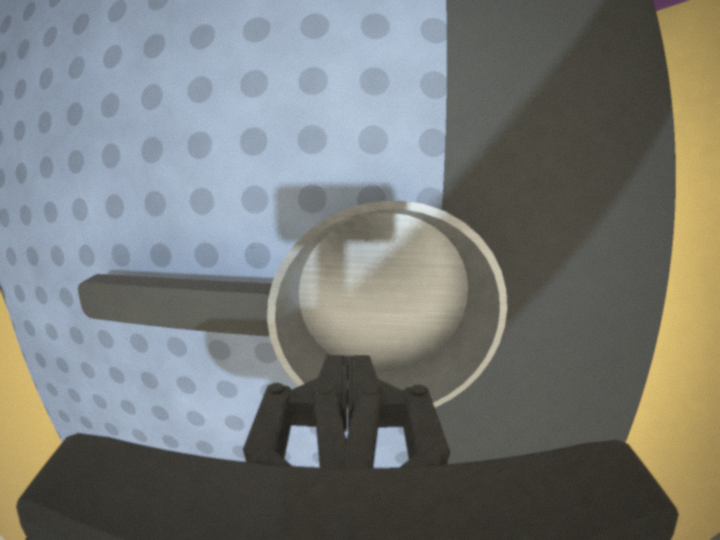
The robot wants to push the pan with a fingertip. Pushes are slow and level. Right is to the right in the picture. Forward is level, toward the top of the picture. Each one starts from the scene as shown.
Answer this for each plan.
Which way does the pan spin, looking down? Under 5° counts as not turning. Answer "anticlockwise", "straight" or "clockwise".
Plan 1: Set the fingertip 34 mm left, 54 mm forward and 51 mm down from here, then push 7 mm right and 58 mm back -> anticlockwise
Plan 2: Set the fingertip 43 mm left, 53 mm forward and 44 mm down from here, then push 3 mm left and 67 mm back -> anticlockwise
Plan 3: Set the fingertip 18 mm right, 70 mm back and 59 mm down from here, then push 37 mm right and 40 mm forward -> anticlockwise
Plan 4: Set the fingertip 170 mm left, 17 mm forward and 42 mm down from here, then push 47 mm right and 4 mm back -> straight
